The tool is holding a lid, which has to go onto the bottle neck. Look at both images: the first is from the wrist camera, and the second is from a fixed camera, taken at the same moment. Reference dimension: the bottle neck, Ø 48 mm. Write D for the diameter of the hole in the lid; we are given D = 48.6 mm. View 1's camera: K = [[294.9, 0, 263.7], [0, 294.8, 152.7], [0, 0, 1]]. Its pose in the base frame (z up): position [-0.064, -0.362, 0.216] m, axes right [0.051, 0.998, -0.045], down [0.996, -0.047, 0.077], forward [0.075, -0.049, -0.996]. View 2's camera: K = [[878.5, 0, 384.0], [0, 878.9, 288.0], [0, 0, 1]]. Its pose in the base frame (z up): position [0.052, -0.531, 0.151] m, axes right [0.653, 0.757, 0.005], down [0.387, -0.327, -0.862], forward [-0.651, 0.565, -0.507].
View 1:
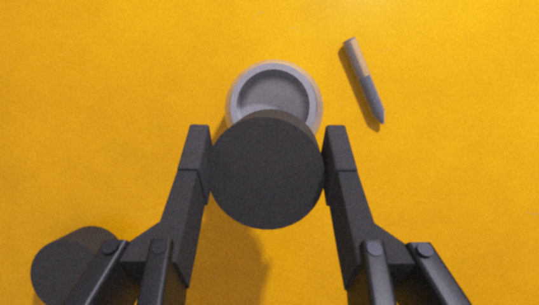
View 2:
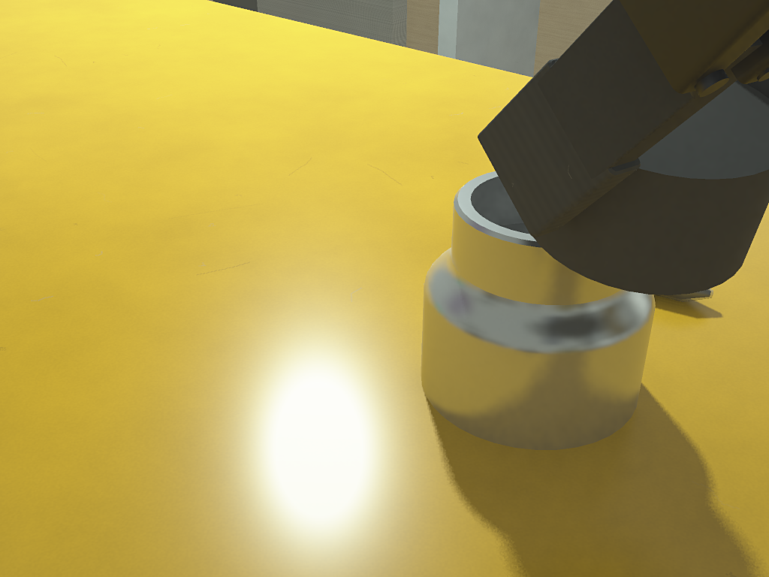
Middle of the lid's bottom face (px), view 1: [270, 157]
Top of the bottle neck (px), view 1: [272, 106]
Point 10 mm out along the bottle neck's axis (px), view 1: [272, 104]
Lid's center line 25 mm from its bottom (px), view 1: [265, 172]
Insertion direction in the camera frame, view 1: [0.05, -0.08, 1.00]
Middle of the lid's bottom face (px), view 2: [632, 222]
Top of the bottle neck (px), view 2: [547, 201]
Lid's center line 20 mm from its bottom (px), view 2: [655, 149]
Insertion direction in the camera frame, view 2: [-0.01, 0.86, 0.51]
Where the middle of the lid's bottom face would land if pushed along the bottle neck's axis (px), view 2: [629, 242]
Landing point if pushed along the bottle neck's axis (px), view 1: [270, 157]
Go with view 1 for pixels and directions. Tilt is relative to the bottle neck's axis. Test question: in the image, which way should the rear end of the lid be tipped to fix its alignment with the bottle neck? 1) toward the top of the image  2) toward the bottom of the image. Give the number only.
1
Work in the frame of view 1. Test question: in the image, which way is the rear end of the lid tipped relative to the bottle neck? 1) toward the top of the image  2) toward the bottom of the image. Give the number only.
2
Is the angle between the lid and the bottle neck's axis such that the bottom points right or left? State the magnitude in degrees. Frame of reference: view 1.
Right, 4 deg
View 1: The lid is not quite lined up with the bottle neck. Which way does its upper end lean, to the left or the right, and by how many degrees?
To the left, 4°
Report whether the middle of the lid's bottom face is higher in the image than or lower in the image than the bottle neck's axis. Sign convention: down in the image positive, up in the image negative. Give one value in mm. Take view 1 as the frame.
27.3
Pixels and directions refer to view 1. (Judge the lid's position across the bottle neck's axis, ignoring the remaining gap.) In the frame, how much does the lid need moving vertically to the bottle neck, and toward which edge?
27.3 mm, toward the top edge
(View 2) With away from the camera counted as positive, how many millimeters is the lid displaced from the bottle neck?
-17.5 mm
